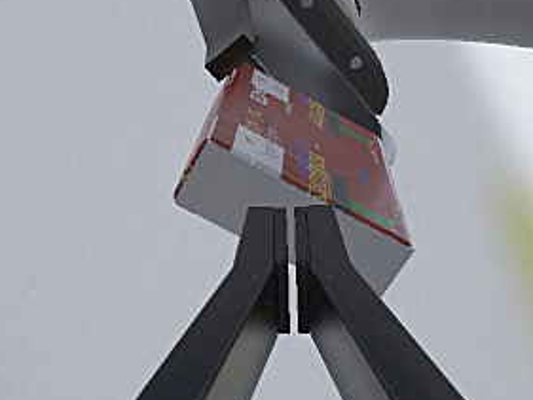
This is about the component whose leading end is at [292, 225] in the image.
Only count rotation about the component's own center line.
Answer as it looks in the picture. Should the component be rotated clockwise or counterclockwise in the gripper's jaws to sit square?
clockwise
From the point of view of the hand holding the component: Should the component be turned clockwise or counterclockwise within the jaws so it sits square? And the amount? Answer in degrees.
counterclockwise, 21 degrees
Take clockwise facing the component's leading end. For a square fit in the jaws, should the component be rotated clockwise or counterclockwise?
clockwise
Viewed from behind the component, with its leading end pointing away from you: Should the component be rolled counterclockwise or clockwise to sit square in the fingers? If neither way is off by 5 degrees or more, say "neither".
counterclockwise
